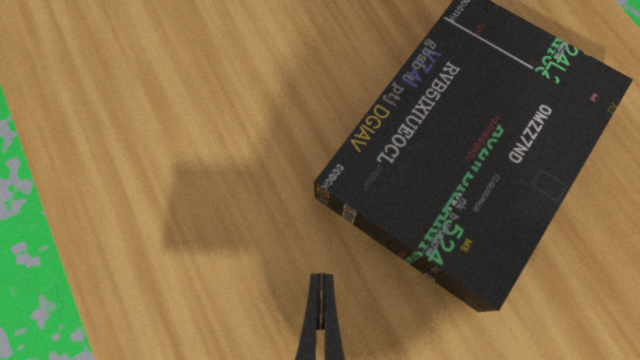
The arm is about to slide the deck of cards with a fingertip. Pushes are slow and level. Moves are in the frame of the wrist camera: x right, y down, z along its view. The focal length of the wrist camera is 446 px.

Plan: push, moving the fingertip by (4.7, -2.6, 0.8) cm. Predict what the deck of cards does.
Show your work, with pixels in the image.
The push goes from (321, 278) to (464, 193).
In the image, it goes mostly right.
The center of mass is at (470, 139).
The push's line passes below the center of mass.
Pushing right, below the center of mass, turns it counterclockwise.
Answer: It slides, and turns counterclockwise by about 15° (seen from above).

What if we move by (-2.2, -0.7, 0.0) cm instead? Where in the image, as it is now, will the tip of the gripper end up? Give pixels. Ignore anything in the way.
(250, 256)

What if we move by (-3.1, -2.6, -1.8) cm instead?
(207, 196)
